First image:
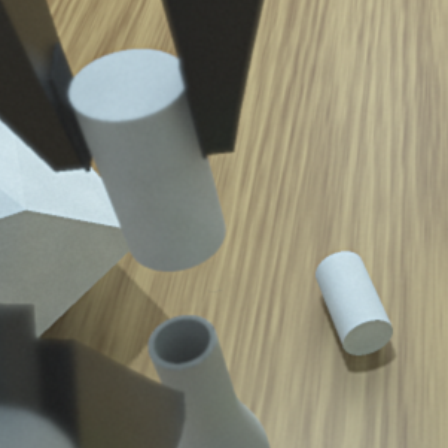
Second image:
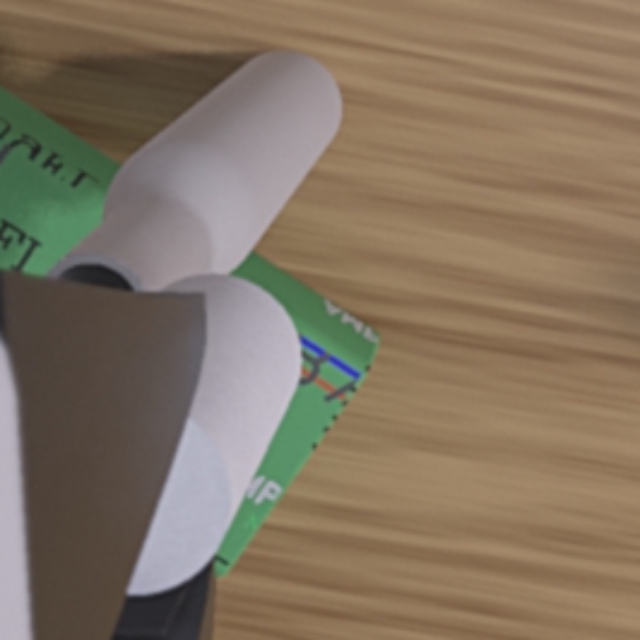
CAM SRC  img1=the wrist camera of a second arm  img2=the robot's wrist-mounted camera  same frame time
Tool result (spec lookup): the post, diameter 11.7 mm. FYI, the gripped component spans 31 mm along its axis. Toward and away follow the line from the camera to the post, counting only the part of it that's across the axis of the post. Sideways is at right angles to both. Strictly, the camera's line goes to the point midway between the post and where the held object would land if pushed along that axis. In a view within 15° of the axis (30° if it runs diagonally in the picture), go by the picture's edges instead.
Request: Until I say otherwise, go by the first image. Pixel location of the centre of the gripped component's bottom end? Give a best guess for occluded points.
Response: [177, 236]
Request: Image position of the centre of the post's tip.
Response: [182, 340]
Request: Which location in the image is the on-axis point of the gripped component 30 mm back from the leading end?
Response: [129, 87]
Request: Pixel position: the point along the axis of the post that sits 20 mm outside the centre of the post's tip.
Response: [152, 260]
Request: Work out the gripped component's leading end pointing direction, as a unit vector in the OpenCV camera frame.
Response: [0.04, 0.61, 0.79]
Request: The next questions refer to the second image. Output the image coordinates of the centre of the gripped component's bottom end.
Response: [215, 355]
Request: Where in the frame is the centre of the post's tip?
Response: [92, 308]
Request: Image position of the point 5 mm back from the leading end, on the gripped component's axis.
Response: [203, 374]
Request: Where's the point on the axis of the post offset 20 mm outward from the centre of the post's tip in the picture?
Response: [24, 380]
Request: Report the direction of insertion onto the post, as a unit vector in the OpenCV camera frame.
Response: [0.01, -0.20, 0.98]
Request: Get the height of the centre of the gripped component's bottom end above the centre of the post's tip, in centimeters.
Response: 1.0 cm
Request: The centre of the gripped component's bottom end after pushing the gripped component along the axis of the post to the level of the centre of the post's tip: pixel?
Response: [237, 321]
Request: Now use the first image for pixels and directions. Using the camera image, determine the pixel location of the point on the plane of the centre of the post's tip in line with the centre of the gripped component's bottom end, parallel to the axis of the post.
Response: [190, 275]
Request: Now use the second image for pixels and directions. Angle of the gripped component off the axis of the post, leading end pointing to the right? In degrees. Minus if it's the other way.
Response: 0
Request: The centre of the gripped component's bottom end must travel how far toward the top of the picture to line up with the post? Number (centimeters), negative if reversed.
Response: +0.1
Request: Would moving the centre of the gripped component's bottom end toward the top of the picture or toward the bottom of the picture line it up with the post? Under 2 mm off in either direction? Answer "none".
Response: none
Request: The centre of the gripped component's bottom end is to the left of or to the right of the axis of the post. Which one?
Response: right
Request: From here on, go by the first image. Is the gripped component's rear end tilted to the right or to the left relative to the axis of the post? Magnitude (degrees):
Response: 0°
